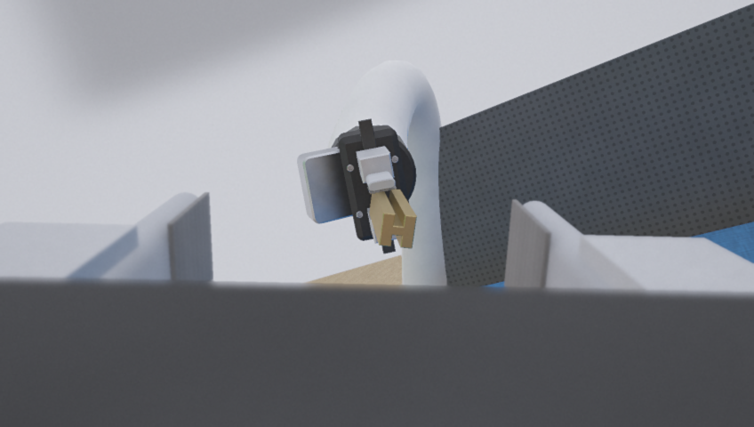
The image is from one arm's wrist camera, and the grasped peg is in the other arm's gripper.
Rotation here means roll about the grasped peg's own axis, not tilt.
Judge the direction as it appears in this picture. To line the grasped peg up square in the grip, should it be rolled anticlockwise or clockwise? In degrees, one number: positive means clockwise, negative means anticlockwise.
-17.7
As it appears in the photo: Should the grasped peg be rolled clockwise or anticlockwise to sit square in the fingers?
Anticlockwise
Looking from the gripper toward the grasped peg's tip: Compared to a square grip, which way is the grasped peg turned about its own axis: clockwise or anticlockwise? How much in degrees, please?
Anticlockwise, 17.7°
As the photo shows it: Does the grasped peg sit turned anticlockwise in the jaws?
No
